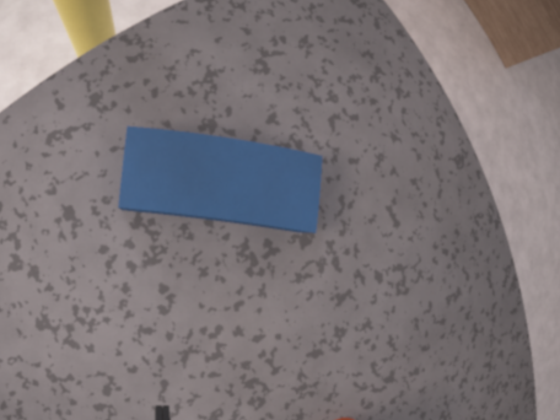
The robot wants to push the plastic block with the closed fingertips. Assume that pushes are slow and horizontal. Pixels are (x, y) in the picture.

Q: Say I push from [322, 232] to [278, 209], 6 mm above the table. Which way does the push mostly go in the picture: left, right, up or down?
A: left

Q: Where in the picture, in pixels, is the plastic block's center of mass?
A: [221, 180]

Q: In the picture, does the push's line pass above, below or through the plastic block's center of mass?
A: Through it

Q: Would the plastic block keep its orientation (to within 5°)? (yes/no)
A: yes
